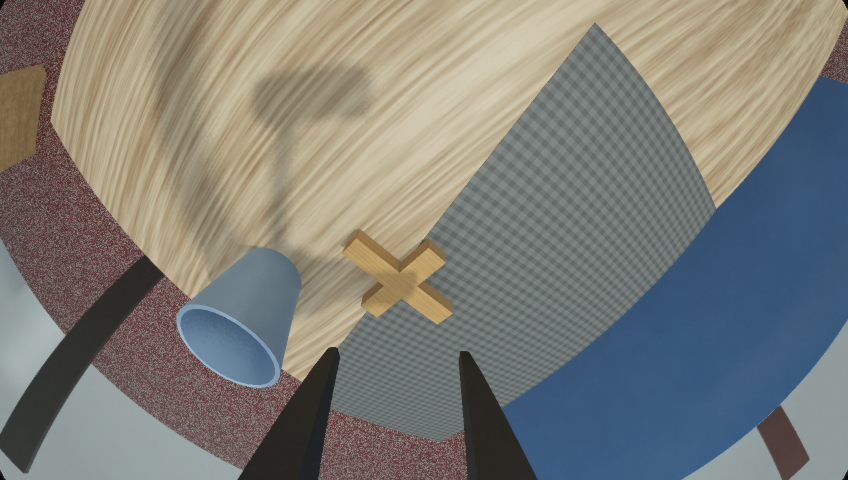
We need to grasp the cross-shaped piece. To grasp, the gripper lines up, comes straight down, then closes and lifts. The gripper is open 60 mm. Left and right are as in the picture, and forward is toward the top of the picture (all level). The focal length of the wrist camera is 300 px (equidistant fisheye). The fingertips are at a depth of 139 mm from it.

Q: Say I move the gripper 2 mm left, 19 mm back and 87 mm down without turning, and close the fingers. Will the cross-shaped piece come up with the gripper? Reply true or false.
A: true

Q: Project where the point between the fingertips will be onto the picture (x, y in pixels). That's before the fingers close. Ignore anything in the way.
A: (404, 280)
